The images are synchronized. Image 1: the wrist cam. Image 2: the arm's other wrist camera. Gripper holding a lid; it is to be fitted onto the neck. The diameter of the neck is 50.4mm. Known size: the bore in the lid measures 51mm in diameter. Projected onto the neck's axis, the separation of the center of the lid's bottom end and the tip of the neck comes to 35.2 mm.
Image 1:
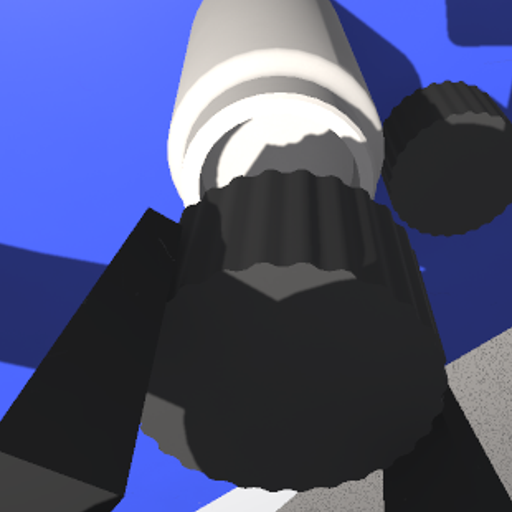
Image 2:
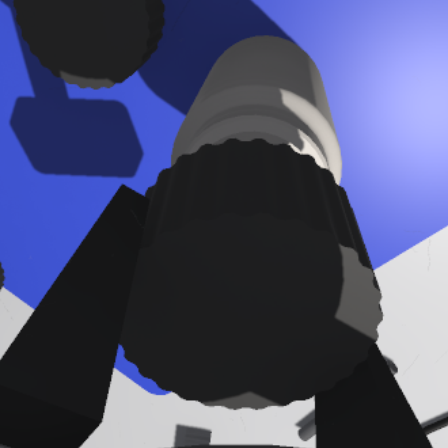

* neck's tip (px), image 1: (279, 191)
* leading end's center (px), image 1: (287, 289)
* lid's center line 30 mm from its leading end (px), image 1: (285, 390)
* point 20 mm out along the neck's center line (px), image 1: (283, 235)
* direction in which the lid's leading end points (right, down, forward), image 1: [0.00, -0.62, 0.78]
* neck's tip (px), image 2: (252, 194)
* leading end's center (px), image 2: (245, 241)
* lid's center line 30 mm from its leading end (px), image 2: (246, 323)
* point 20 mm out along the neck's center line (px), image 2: (249, 224)
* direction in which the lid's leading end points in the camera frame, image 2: [0.00, -0.62, 0.78]
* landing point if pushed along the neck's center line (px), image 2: (252, 183)
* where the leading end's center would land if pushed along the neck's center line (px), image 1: (280, 204)

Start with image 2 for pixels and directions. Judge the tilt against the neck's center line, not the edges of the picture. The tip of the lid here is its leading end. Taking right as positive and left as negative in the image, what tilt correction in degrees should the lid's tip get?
4.2°

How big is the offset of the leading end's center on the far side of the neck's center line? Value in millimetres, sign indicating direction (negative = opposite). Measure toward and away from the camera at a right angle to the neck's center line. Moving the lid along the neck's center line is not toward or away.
-3.7

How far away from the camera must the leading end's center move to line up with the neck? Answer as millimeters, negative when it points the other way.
3.7

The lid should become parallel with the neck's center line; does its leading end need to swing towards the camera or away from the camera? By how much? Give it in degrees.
away, 3.0 degrees

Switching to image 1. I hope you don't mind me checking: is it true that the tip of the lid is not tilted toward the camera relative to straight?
Yes

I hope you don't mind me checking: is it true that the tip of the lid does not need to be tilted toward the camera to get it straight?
No
